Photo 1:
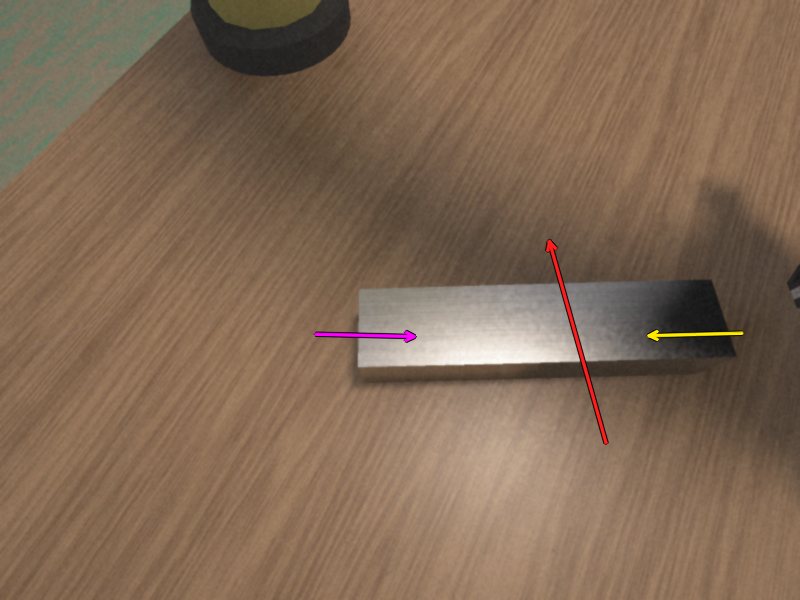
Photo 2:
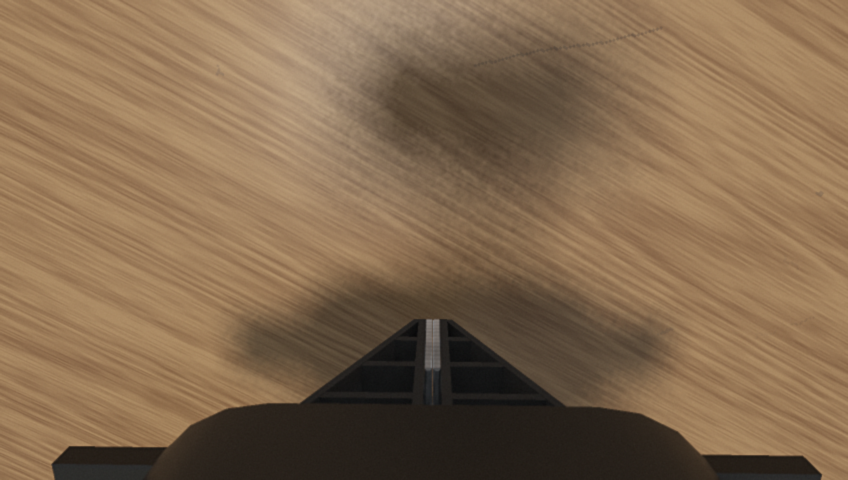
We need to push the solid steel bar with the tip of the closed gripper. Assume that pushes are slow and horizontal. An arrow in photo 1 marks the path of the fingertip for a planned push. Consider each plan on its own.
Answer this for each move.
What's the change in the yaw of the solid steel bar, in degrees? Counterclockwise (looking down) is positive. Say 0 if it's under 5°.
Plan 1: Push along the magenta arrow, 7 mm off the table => 0
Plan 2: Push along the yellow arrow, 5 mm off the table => 0
